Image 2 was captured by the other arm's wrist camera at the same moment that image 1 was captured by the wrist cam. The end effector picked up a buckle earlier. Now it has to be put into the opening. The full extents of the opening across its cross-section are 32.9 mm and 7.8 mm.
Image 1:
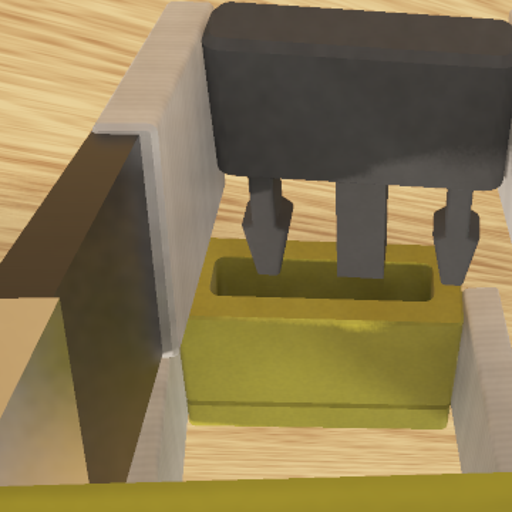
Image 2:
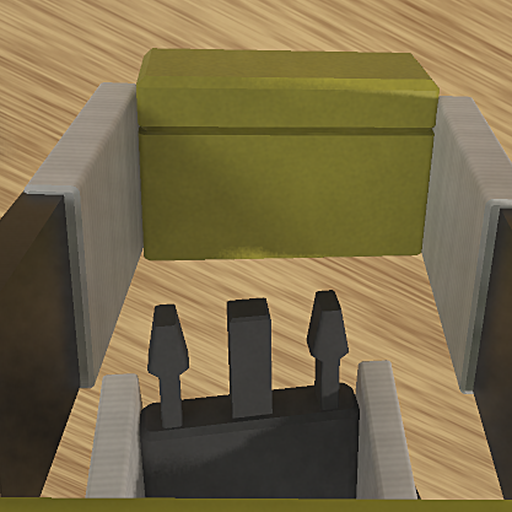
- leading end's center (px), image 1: (362, 263)
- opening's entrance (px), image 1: (324, 278)
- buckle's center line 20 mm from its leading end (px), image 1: (362, 155)
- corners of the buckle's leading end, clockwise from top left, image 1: (264, 240), (463, 252), (463, 286), (256, 274)
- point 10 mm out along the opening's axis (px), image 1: (324, 231)
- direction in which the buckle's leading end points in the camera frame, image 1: [-0.07, 0.75, 0.65]
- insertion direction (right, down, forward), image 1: [-0.10, 0.77, 0.63]
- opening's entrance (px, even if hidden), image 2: (282, 233)
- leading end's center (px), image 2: (248, 307)
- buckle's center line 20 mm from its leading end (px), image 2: (250, 412)
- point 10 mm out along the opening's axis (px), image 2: (281, 288)
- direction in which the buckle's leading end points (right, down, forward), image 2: [0.02, -0.92, -0.39]
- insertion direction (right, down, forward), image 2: [0.06, -0.91, -0.41]
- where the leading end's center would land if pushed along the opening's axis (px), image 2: (248, 252)
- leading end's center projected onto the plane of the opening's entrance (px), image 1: (359, 309)

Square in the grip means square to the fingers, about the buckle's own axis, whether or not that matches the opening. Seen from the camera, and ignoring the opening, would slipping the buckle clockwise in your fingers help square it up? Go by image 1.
No

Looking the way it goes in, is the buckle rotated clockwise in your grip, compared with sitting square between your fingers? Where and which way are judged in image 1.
Yes

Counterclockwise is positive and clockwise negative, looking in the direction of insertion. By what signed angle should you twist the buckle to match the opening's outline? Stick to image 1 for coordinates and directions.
+4°

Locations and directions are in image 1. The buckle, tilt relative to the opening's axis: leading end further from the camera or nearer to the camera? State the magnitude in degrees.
1° further

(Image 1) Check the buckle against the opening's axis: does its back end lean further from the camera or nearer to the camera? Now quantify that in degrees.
1° nearer

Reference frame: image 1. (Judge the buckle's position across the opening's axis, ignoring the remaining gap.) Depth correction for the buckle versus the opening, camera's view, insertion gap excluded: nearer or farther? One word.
farther

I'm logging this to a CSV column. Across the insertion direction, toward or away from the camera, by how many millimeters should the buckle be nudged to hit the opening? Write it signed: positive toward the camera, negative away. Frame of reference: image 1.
-6
